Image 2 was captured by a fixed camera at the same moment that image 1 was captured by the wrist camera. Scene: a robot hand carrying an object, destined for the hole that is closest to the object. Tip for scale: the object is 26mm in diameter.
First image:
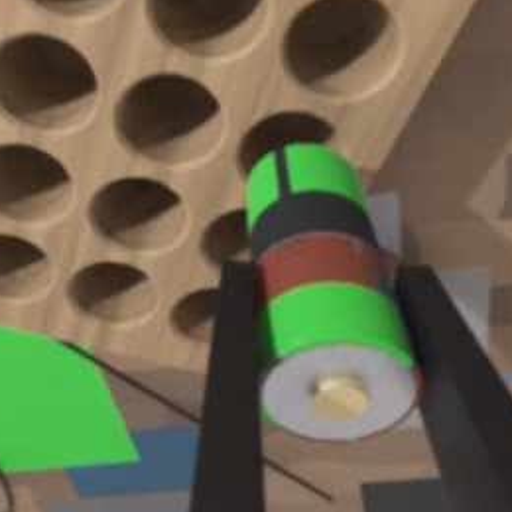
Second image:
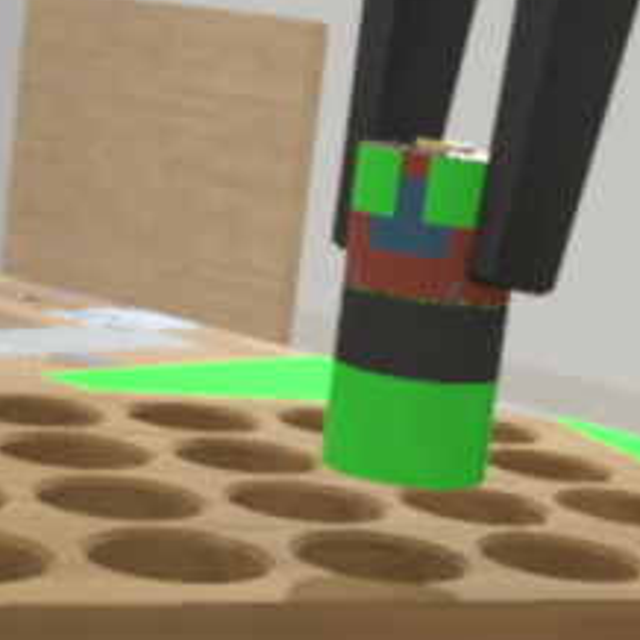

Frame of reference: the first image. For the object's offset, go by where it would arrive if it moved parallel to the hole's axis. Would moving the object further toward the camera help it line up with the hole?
No

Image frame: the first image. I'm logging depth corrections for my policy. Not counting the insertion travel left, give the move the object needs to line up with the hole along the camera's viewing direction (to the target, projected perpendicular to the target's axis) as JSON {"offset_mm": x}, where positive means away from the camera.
{"offset_mm": 1.0}

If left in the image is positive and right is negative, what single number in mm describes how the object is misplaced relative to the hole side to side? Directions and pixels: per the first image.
-1.3 mm

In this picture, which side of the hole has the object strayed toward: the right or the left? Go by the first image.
It has strayed toward the right.

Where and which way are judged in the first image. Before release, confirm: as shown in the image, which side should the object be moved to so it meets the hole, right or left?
Left
